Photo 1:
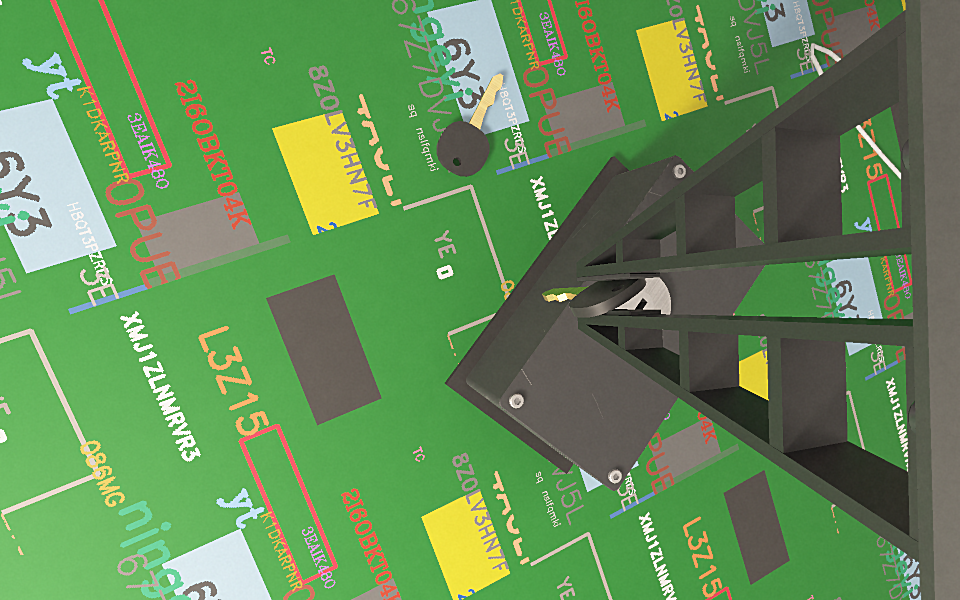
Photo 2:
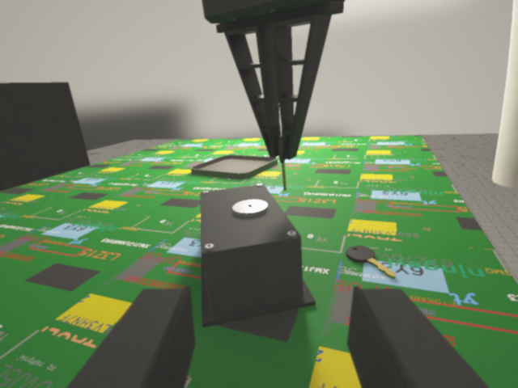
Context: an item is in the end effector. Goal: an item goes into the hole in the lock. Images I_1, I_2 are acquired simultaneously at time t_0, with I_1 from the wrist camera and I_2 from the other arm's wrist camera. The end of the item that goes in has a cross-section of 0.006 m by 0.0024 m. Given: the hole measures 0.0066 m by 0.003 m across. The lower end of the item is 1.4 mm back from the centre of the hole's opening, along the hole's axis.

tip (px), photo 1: [545, 295]
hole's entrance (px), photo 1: [640, 306]
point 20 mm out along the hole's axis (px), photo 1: [671, 309]
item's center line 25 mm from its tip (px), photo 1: [581, 294]
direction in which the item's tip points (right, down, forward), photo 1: [-0.38, 0.01, 0.93]
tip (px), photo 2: [285, 190]
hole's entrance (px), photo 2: [250, 205]
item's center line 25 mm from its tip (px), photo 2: [283, 164]
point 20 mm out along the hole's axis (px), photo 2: [247, 182]
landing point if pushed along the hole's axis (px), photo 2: [285, 191]
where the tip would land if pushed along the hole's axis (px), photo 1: [543, 295]
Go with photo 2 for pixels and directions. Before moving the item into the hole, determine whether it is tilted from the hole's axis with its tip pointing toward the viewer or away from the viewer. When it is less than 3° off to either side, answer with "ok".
away
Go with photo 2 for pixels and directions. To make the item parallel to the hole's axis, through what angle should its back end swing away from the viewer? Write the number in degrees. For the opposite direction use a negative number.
+6
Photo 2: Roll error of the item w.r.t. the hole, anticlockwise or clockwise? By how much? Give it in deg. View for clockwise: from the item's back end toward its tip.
22° clockwise
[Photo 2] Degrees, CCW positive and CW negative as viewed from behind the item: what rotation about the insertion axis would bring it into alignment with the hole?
22°
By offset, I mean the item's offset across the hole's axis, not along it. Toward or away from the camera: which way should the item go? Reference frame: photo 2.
Toward the camera
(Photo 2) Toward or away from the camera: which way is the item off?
Away from the camera
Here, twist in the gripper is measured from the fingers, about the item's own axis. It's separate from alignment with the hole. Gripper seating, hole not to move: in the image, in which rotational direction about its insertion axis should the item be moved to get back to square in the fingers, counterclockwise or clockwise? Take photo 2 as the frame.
Clockwise
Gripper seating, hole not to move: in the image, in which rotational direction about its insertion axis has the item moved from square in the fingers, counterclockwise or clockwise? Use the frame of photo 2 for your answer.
Counterclockwise
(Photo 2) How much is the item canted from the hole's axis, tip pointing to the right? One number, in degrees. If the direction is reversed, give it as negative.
+1
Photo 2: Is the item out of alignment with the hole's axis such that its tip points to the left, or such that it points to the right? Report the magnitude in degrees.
1° right
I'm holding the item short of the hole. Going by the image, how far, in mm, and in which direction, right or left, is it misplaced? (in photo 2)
31.4 mm, right
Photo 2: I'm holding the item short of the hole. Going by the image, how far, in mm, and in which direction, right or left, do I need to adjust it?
31.4 mm, left
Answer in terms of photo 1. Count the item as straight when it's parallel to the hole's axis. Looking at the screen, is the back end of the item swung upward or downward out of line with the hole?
upward
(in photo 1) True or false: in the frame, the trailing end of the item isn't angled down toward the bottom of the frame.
True
